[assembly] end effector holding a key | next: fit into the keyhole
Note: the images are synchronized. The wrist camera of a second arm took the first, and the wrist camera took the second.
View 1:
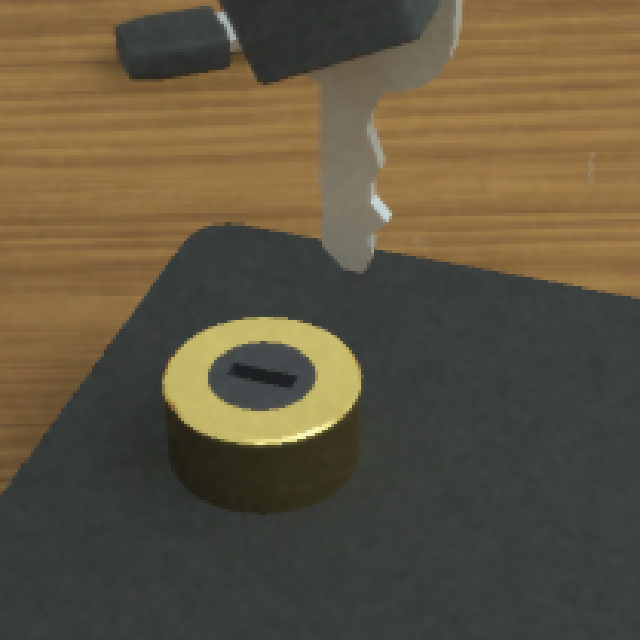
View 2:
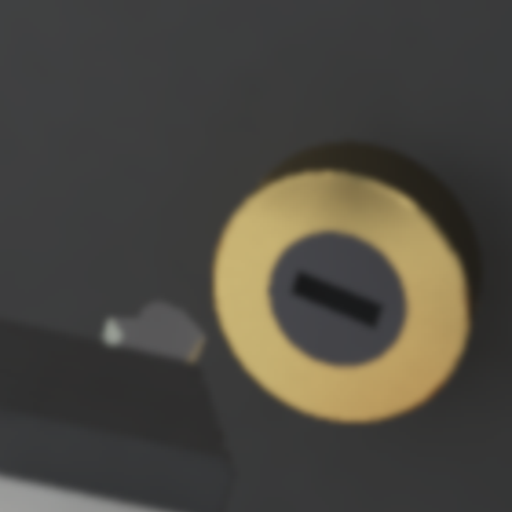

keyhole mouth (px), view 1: (262, 375)
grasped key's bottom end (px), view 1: (356, 266)
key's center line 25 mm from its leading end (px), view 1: (359, 80)
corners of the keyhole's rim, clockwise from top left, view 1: (233, 362), (298, 376), (291, 389), (225, 375)
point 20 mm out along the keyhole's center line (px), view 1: (257, 250)
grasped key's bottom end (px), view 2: (168, 315)
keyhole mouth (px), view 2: (336, 299)
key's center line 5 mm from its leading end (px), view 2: (153, 333)
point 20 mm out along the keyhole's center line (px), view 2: (297, 371)
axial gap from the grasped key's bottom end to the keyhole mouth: 20.6 mm
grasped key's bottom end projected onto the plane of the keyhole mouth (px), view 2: (220, 248)
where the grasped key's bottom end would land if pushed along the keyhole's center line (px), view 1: (354, 397)
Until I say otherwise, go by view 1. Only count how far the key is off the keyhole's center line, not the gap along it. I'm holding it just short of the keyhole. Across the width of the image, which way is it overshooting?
To the right.
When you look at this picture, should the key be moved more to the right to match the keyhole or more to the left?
left
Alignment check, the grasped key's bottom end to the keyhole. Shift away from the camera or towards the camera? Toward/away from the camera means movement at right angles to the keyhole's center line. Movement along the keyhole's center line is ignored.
away
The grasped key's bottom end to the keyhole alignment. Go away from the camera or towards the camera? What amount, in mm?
away, 4.6 mm
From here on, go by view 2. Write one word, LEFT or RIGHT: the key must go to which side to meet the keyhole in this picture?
RIGHT
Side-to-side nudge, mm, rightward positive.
12.3 mm
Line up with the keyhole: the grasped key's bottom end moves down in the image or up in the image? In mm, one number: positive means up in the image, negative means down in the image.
-3.8
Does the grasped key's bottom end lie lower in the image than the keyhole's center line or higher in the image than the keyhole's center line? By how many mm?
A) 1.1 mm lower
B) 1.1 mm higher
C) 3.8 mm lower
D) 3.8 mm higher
D
